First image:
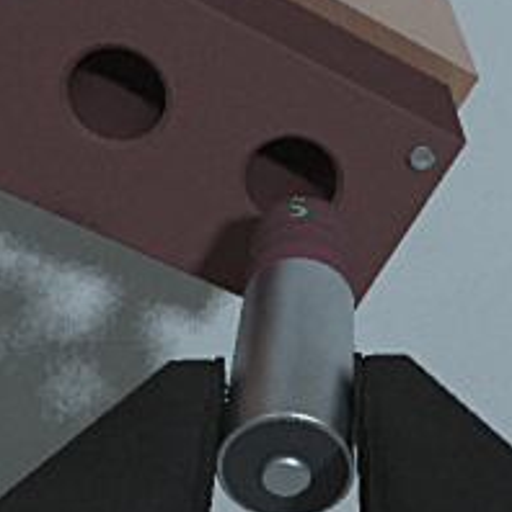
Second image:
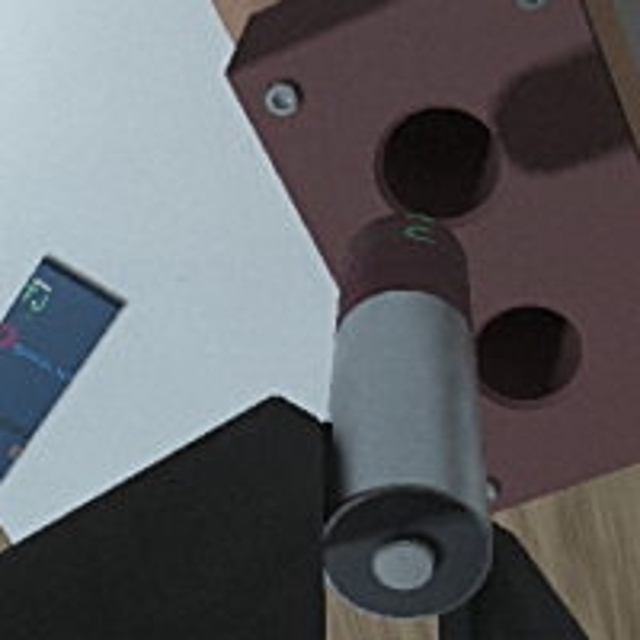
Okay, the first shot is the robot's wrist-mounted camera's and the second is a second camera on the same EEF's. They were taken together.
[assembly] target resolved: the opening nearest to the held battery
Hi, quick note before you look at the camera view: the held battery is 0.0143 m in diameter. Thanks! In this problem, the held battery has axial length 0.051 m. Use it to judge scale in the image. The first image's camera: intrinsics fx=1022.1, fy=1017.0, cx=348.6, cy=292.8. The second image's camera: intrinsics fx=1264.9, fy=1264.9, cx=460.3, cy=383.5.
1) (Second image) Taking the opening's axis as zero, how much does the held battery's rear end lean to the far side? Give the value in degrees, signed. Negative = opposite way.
1
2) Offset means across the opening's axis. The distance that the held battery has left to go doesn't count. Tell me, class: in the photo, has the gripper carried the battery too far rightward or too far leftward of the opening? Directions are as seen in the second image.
It has carried it too far leftward.
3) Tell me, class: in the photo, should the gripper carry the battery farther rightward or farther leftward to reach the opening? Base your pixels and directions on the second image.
It should carry it farther rightward.
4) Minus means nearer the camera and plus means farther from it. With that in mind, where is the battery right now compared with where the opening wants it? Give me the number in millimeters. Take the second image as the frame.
+1.5 mm
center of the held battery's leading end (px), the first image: x=303, y=240
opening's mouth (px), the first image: x=290, y=183
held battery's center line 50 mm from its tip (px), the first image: x=285, y=471
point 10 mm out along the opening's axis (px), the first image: x=289, y=210
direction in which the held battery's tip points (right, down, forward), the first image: [0.00, -0.51, 0.86]
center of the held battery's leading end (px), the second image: x=404, y=269
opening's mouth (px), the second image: x=441, y=167
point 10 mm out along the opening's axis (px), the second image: x=442, y=197
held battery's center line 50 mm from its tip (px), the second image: x=404, y=557
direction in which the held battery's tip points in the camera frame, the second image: [-0.04, -0.54, 0.84]
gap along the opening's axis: 27.3 mm
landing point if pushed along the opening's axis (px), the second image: x=407, y=177
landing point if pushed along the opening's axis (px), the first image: x=306, y=162
